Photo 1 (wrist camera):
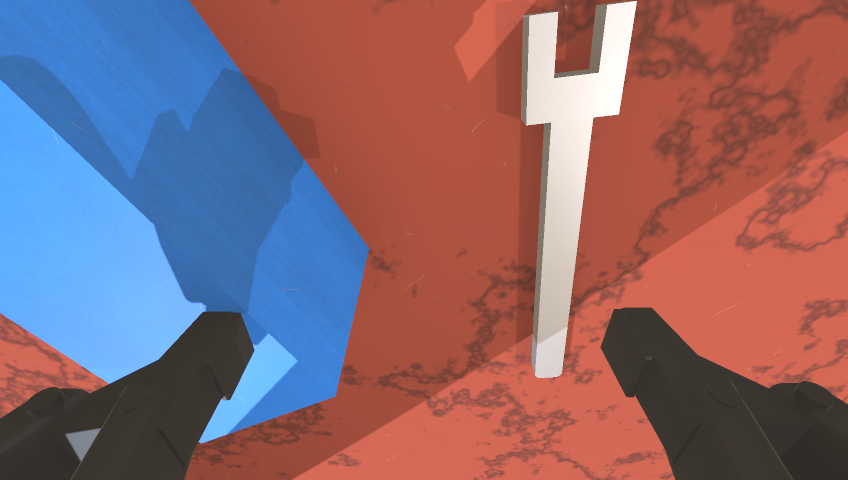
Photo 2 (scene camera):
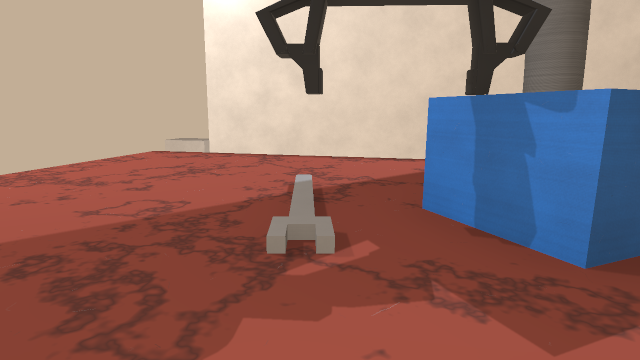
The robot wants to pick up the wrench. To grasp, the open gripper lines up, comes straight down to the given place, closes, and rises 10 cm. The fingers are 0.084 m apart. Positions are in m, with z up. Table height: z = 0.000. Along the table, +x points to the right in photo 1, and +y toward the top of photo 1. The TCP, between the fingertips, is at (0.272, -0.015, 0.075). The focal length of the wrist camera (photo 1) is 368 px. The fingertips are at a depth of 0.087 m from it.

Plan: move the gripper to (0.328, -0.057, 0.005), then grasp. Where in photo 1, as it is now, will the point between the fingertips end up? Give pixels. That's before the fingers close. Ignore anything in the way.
(548, 284)

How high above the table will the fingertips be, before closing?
0.005 m

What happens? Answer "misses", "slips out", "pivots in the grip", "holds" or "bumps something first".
holds
